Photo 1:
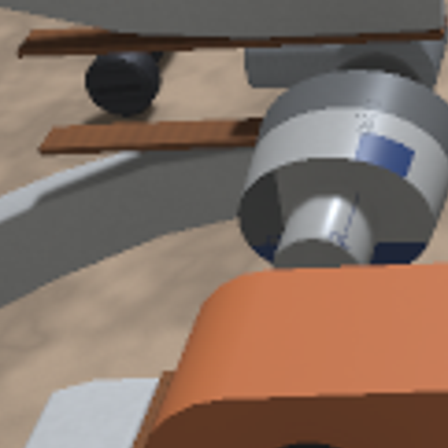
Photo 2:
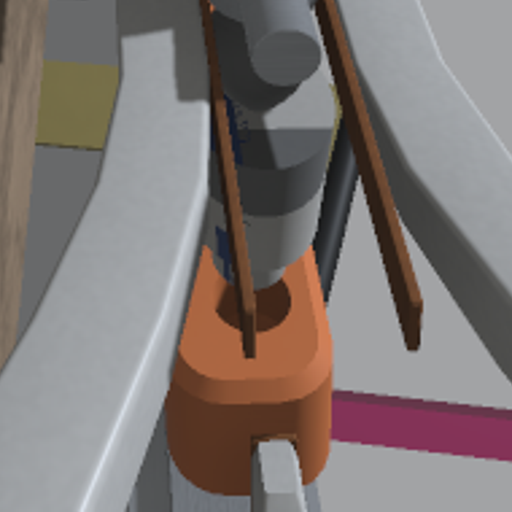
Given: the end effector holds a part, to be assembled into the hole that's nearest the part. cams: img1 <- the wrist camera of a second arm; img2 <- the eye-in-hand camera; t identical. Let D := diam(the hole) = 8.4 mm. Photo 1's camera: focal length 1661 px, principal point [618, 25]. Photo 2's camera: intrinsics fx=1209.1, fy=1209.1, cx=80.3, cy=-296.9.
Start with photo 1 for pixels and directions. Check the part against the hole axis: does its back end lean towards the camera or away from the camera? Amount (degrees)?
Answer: towards, 3 degrees
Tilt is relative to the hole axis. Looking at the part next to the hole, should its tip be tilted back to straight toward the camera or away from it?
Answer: Its tip should be tilted back toward the camera.
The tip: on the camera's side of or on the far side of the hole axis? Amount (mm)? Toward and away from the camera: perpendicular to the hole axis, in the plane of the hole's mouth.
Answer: far side, 2 mm
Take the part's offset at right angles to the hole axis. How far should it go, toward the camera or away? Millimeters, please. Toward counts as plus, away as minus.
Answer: +2 mm
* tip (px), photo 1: [317, 275]
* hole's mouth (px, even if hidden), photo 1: [349, 345]
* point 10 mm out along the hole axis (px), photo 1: [368, 269]
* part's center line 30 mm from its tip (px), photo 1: [380, 88]
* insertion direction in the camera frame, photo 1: [0.00, 0.42, -0.91]
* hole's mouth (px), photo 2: [251, 297]
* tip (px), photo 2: [249, 260]
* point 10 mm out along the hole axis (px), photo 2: [250, 230]
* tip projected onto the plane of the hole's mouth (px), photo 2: [249, 333]
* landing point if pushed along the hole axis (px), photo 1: [293, 356]
